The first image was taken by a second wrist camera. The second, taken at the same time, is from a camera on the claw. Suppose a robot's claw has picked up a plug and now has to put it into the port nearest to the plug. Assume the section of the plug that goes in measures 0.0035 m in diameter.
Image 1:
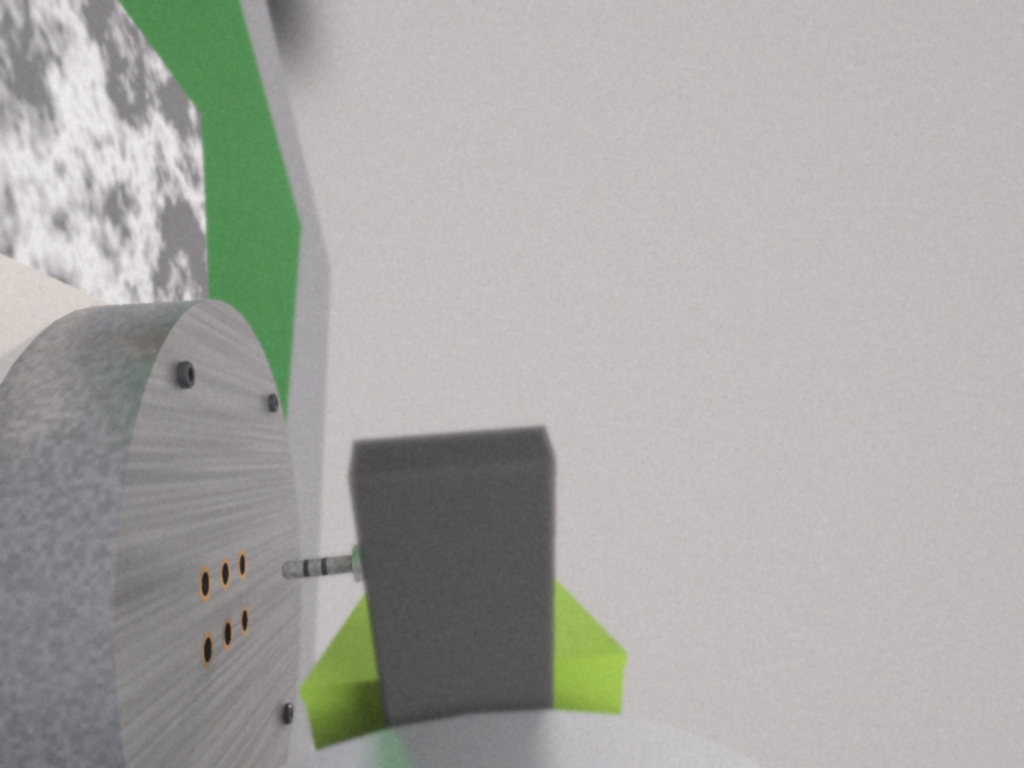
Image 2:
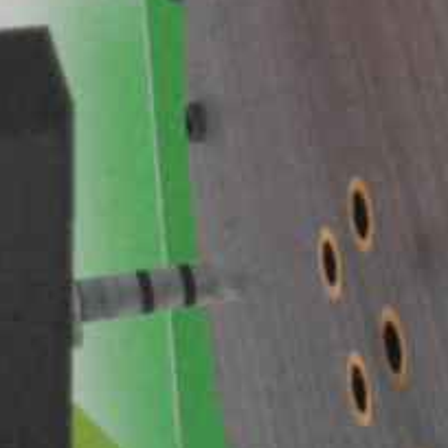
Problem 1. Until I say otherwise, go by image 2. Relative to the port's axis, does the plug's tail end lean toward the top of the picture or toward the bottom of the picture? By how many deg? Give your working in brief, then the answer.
Leading end at [240, 276]
10 mm back along its center line: [121, 295]
If it were straight, that would be at [120, 287]
The difference has a component of 7.3 px toward the bottom of the picture
At about 12.54 px/mm, that's 7.3 / 12.54 = 0.6 mm
Its tail end leans asin(0.6 / 10) = 3° that way, so its leading end points toward the top of the picture
Answer: down, 3°
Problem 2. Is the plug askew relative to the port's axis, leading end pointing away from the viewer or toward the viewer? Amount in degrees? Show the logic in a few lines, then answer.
Leading end at [240, 276]
10 mm back along its center line: [121, 295]
If it were straight, that would be at [120, 287]
The difference has a component of 0.0 px toward the viewer
At about 2.05 px/mm, that's 0.0 / 2.05 = 0.0 mm
Its tail end leans asin(0.0 / 10) = 0° that way
Answer: 0°
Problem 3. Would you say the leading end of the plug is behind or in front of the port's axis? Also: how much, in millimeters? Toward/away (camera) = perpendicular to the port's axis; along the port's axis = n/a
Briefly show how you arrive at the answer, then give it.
Image 2: leading end at [240, 276], port at [330, 262]
Image 1: leading end at [283, 570], port at [242, 564]
Let g be the gap along the axis, d the offset away from image 2's camera, and s the offset downward in image 2
s ≈ 0.5 mm
In image 2 it looks 7.3 mm out along the axis: 0.96 g + 0.28 d = 7.3
In image 1 it looks 1.8 mm across the axis (down is positive): -0.98 d - 0.21 s = 1.8
Solving: g = 8.2 mm, d = -1.9 mm
Answer: in front, 1.9 mm
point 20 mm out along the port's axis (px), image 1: [345, 555]
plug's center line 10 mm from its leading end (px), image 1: [335, 565]
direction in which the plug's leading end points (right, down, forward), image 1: [-0.99, 0.10, -0.04]
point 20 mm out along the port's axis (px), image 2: [93, 284]
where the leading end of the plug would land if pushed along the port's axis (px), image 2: [337, 268]
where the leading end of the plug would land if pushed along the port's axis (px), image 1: [241, 574]
